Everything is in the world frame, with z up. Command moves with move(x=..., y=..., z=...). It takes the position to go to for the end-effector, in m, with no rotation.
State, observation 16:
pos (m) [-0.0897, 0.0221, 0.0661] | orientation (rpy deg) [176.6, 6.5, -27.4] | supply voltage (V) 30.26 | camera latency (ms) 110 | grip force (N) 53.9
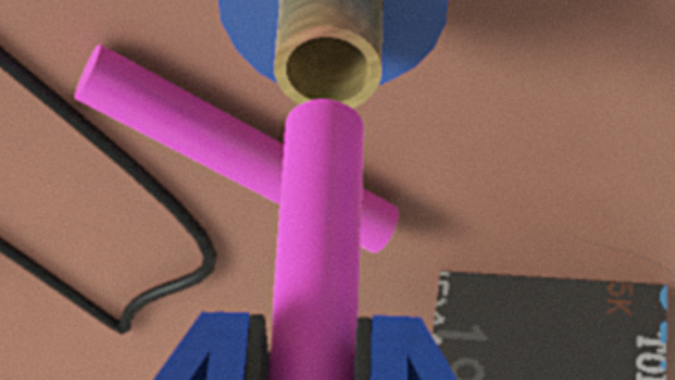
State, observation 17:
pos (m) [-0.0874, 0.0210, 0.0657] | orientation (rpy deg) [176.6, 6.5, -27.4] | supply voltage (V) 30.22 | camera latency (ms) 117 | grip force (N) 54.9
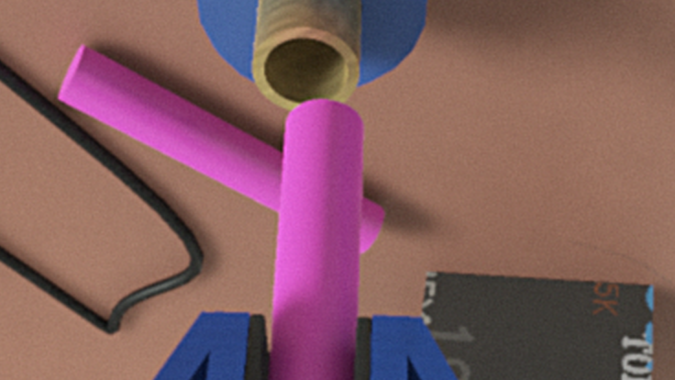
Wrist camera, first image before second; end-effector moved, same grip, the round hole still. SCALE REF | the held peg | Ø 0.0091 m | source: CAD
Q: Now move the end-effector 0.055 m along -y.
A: move(x=-0.0874, y=-0.0340, z=0.0657)
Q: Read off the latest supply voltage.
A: 30.22 V
